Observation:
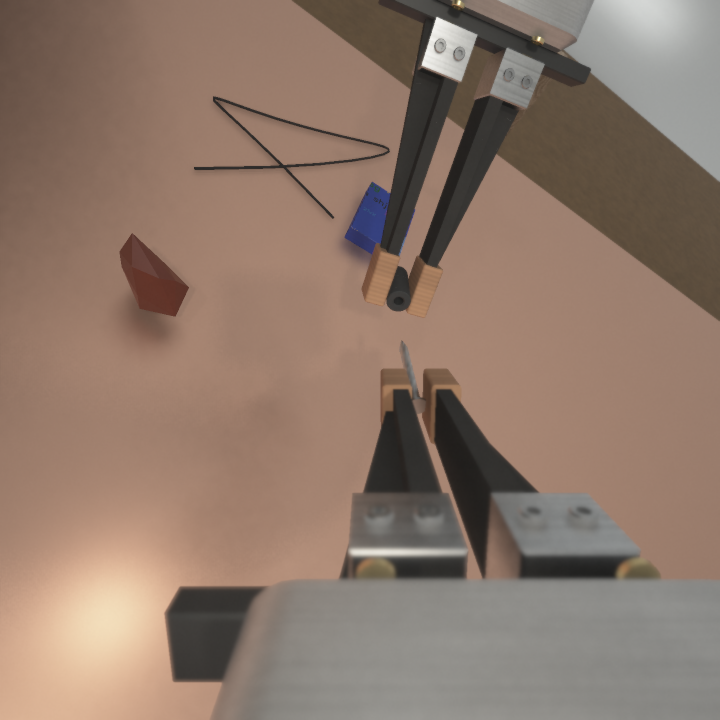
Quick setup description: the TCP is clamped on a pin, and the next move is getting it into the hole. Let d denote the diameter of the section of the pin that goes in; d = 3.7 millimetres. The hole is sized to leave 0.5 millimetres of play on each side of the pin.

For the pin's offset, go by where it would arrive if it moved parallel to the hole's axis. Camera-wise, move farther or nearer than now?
Nearer
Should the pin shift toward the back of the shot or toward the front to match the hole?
Toward the front
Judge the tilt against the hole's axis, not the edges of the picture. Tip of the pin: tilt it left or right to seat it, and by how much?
Right by 5°
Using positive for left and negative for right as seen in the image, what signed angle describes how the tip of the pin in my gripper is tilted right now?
5°
